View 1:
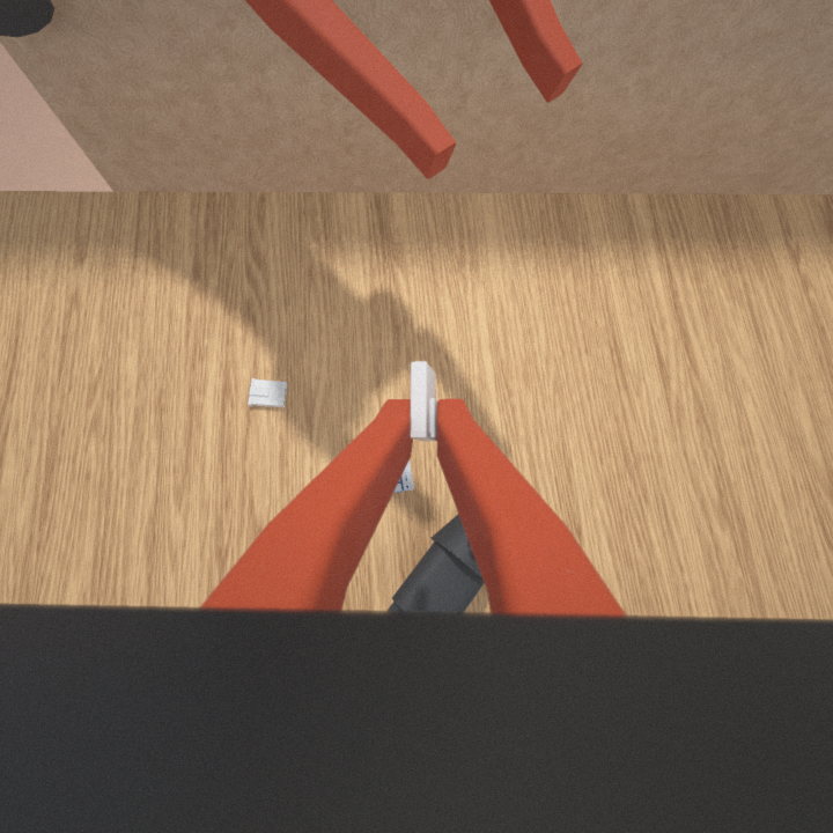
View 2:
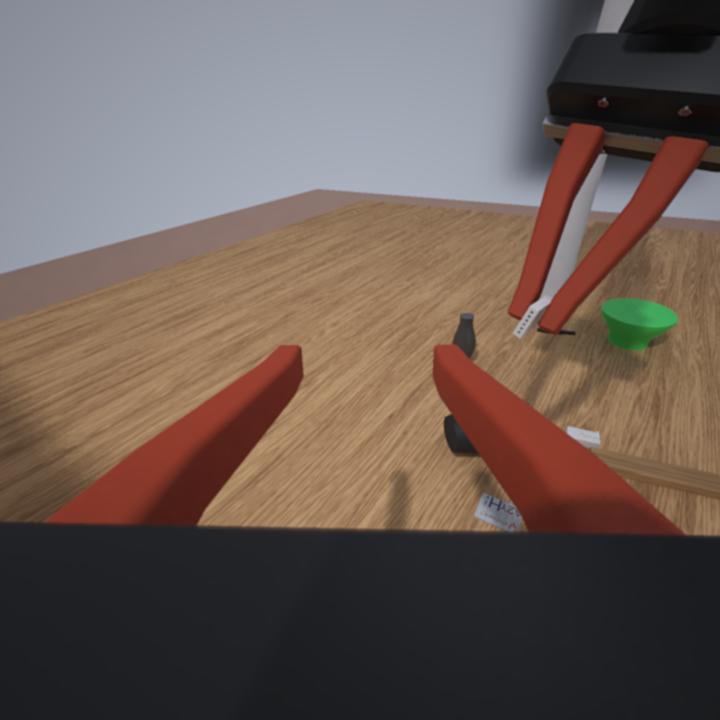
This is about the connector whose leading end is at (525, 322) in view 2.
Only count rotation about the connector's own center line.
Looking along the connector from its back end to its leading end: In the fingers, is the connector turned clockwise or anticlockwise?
anticlockwise
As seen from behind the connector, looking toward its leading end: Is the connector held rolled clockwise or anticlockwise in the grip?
anticlockwise
